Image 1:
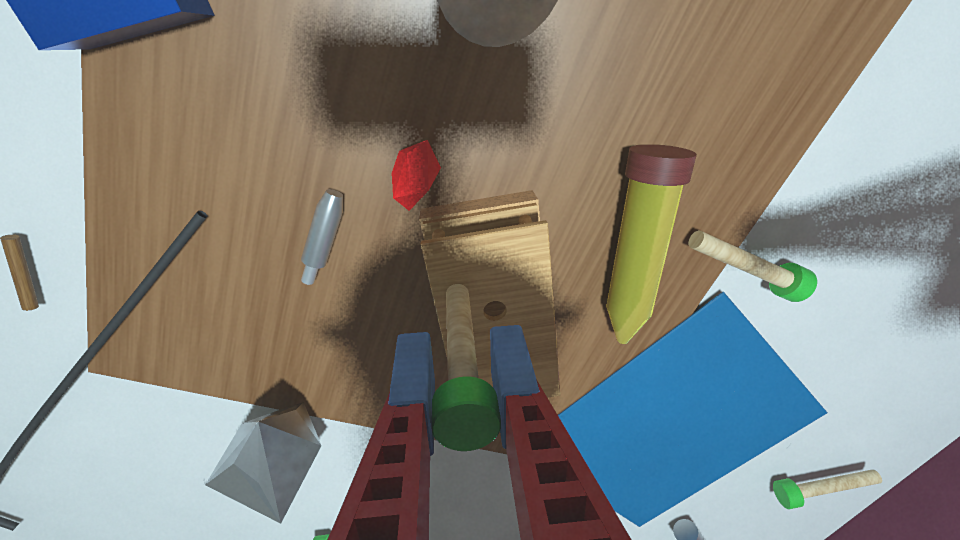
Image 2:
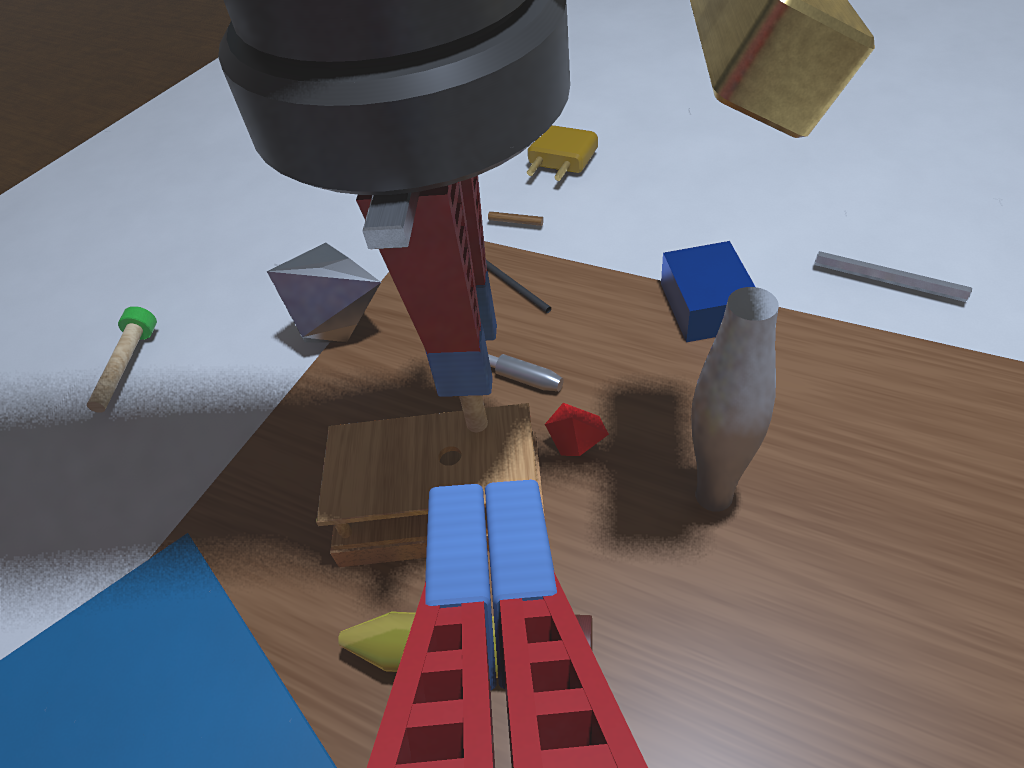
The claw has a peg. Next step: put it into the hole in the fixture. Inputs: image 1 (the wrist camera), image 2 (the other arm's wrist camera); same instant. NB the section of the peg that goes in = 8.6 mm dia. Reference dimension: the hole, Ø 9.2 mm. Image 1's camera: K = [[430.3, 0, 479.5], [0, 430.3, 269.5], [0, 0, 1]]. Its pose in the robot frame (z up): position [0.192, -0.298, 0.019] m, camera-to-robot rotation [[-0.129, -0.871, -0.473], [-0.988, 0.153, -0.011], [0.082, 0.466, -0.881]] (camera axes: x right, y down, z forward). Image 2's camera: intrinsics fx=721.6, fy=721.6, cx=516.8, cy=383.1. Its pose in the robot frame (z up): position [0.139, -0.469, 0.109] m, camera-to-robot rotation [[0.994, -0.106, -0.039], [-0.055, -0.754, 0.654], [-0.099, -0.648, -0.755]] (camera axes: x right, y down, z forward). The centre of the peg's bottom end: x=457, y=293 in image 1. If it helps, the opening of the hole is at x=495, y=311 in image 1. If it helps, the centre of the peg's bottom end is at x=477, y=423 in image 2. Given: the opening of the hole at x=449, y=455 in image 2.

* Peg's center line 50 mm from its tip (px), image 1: x=463, y=388
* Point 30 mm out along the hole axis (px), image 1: x=505, y=361
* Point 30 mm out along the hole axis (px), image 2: x=435, y=408
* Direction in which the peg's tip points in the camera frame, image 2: [0.10, 0.65, 0.76]
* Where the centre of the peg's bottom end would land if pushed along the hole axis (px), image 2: x=477, y=426
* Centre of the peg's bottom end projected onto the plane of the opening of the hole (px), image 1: x=457, y=291
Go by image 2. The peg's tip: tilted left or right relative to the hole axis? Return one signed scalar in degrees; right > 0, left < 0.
0
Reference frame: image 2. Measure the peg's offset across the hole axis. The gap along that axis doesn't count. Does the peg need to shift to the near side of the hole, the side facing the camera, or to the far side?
near
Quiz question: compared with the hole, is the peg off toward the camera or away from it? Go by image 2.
Away from it
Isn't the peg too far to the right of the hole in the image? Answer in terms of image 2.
Yes
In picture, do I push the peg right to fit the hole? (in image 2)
No
